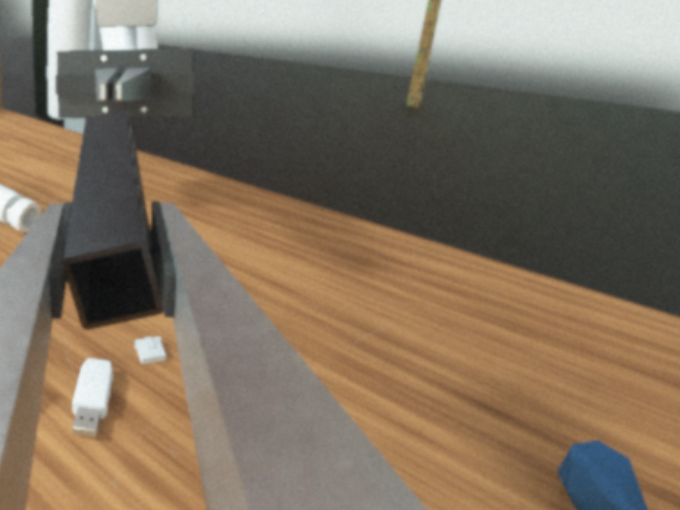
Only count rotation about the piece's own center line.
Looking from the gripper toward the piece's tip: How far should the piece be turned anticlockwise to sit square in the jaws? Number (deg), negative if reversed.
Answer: -14
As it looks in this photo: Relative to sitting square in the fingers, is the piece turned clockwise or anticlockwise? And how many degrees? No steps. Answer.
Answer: 14° anticlockwise
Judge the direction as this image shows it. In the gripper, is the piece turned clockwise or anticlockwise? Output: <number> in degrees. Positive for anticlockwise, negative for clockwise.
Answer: 14
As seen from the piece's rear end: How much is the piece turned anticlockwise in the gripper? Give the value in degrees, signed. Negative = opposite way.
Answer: 14
